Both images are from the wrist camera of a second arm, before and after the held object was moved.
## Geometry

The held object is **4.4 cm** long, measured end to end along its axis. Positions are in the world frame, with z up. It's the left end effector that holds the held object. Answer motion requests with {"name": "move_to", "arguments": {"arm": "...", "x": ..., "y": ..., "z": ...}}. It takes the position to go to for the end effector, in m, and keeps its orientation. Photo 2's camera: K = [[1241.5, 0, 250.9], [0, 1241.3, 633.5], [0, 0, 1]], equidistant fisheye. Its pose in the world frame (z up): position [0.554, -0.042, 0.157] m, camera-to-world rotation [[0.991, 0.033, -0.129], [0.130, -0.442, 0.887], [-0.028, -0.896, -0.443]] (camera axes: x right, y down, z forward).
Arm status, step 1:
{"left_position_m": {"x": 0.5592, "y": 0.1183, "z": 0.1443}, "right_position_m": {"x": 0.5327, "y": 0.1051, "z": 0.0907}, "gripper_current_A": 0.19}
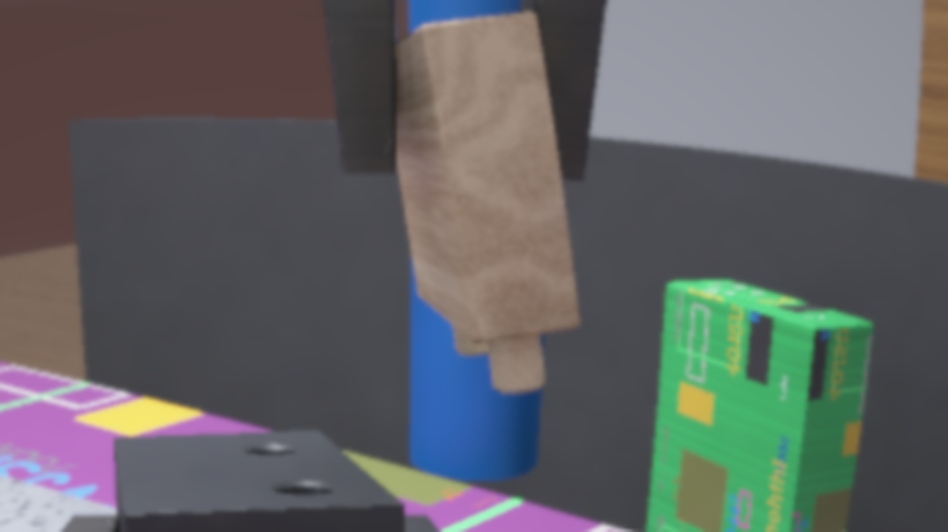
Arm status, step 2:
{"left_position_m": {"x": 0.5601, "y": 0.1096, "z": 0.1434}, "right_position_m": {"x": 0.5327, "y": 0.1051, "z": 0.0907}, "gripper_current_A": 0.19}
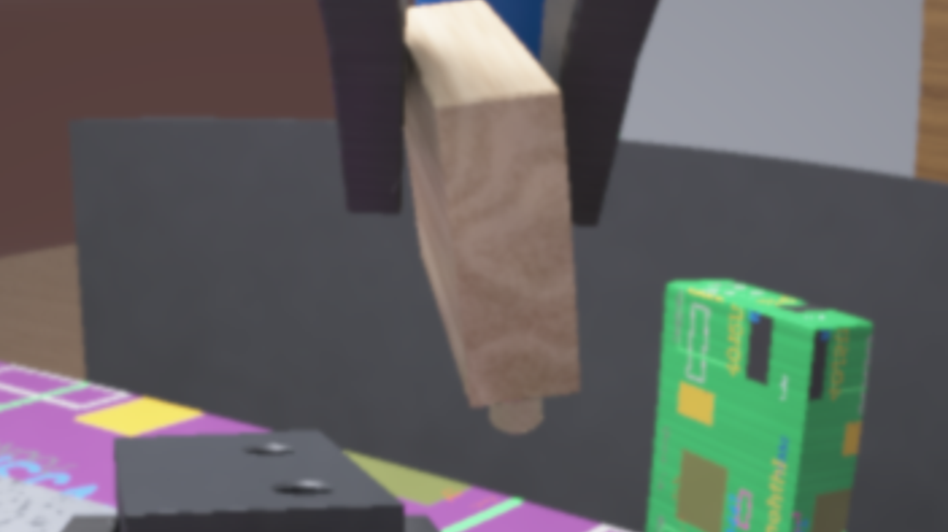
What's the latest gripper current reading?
0.19 A
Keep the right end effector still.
{"name": "move_to", "arguments": {"arm": "right", "x": 0.5327, "y": 0.1051, "z": 0.0907}}
